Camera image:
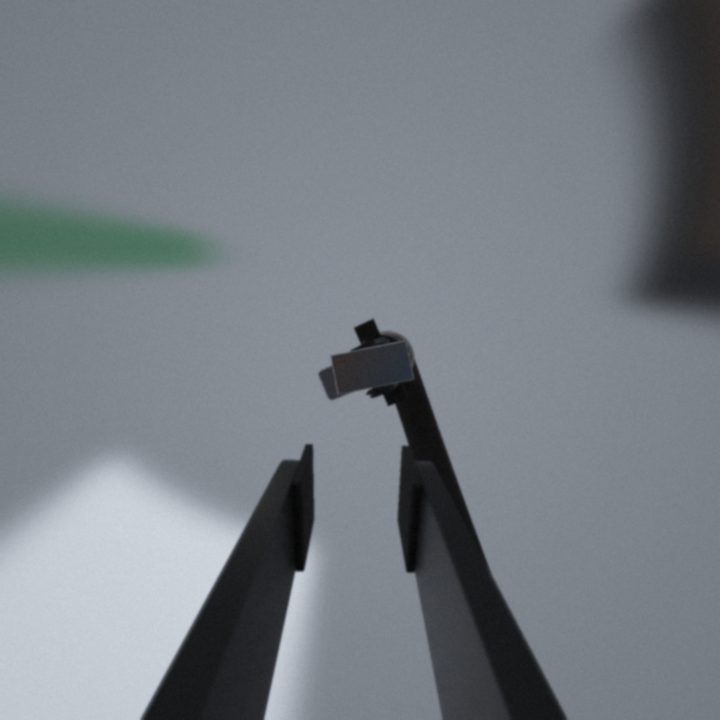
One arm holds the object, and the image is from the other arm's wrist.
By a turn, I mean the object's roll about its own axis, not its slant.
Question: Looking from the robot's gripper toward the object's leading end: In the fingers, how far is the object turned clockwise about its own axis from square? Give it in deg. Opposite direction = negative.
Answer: -12

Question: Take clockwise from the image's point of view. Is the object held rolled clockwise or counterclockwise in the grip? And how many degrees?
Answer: Clockwise, 12 deg
